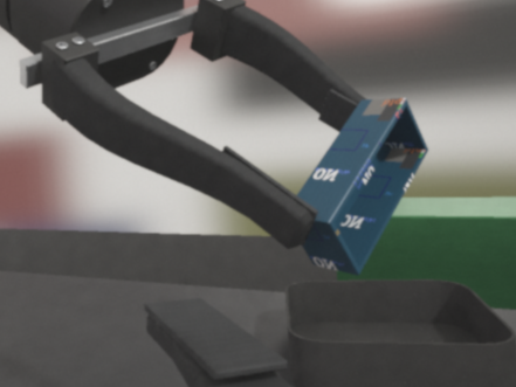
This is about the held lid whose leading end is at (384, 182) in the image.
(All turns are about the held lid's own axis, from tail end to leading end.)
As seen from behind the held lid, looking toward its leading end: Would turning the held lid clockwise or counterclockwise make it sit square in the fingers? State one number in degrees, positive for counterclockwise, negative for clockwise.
+21.2
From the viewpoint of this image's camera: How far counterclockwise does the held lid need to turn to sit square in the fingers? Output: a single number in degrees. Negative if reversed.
-21.2
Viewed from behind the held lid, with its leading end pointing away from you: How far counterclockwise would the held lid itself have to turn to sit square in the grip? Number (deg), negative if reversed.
+21.2
